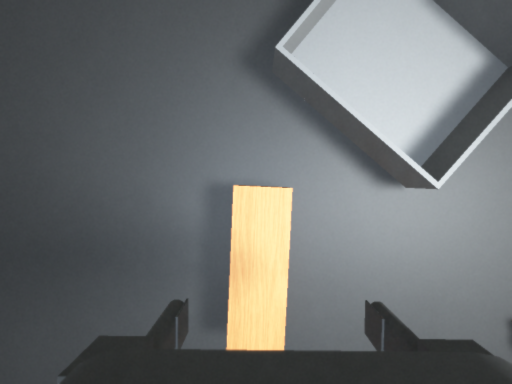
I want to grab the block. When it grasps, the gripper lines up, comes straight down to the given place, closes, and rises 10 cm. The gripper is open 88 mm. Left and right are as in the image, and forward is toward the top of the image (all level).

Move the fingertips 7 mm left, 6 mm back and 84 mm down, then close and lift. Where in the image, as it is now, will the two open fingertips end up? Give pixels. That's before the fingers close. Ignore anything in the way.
(207, 267) and (312, 268)

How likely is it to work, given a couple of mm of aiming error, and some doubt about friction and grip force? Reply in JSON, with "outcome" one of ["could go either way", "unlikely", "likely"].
{"outcome": "could go either way"}

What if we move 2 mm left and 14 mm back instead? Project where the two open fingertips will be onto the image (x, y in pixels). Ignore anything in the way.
(184, 342) and (359, 344)

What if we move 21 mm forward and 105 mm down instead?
(219, 231) and (315, 231)
